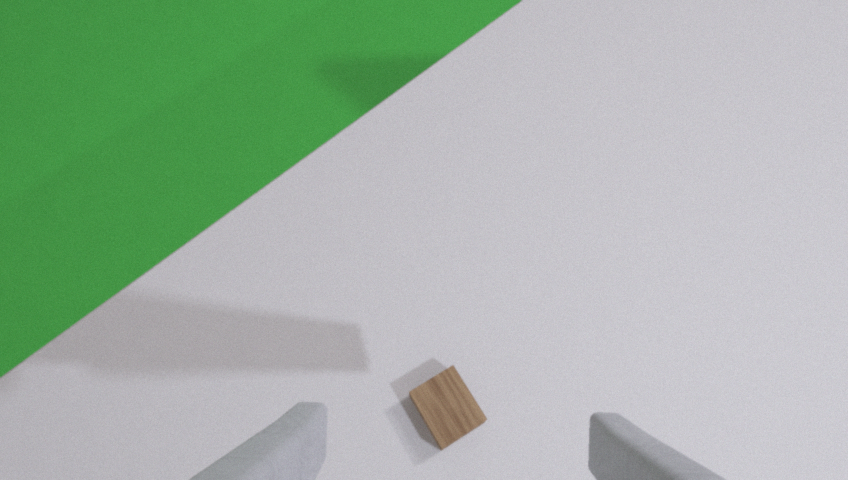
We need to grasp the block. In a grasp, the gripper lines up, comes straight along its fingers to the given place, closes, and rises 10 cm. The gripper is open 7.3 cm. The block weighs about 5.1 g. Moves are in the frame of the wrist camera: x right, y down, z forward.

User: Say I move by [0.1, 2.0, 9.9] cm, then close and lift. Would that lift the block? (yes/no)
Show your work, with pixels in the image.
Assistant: Open fingertips: [367, 403] and [527, 409]
Their height above the table: 0.8 cm
Way in: clear.
The fingers overlap it by 0.9 cm from their tips.
Width at the pads: 3.4 cm
Once gripped, the pads press on it head-on.
Weight: about 5.1 g
Center of mass: [447, 407]
The pads can hold that.
Answer: yes

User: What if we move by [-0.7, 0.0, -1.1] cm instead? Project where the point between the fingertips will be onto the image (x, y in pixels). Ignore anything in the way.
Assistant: [433, 453]
